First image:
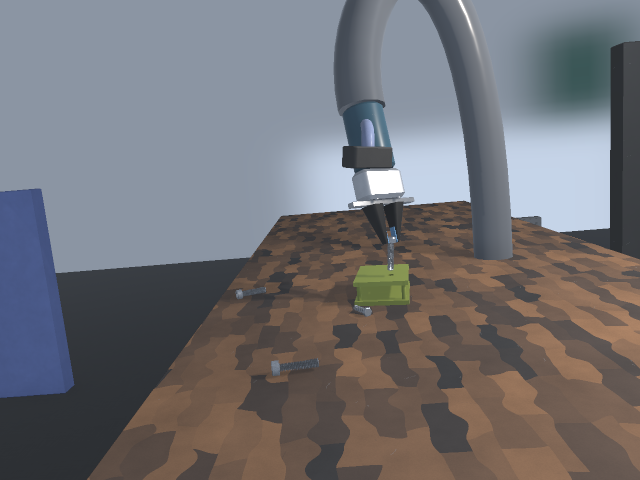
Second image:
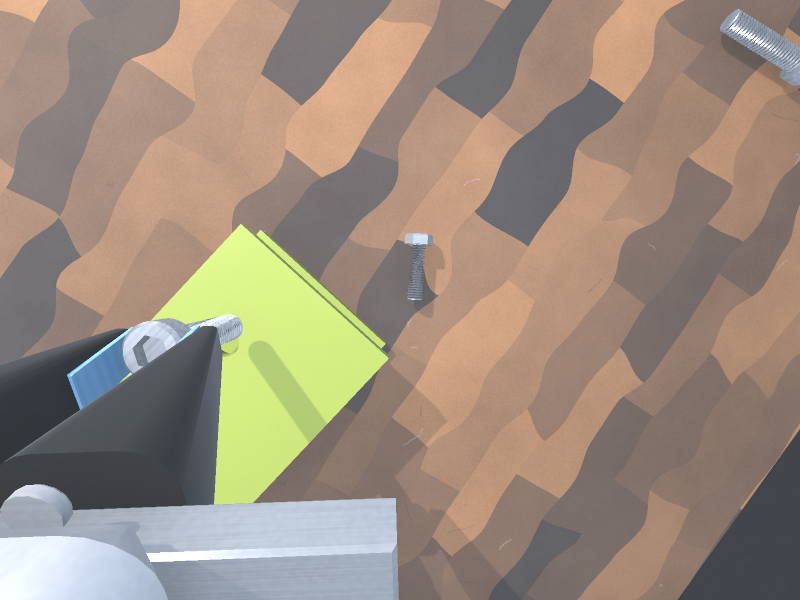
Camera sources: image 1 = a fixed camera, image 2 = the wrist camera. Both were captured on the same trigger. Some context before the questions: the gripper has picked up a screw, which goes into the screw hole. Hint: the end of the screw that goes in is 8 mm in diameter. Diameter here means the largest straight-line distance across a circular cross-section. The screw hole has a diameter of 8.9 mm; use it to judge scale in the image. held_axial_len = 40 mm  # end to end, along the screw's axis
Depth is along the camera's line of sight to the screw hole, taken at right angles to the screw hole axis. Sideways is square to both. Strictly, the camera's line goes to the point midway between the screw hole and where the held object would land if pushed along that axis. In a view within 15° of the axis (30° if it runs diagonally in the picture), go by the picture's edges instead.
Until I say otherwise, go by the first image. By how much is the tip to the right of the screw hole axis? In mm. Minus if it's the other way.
0.6
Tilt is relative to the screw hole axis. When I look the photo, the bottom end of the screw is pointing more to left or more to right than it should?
left
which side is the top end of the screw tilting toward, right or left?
right
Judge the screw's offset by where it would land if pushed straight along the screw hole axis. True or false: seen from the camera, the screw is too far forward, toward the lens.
True
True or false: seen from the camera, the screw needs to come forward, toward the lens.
False
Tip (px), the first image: (390, 269)
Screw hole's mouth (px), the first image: (390, 274)
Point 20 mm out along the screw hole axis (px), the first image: (389, 258)
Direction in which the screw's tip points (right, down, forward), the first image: [0.02, 0.99, 0.16]
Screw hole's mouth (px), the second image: (224, 343)
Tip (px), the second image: (230, 327)
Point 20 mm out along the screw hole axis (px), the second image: (198, 358)
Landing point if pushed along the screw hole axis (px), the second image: (239, 323)
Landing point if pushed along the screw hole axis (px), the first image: (390, 276)
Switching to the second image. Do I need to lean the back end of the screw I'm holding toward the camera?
Yes.
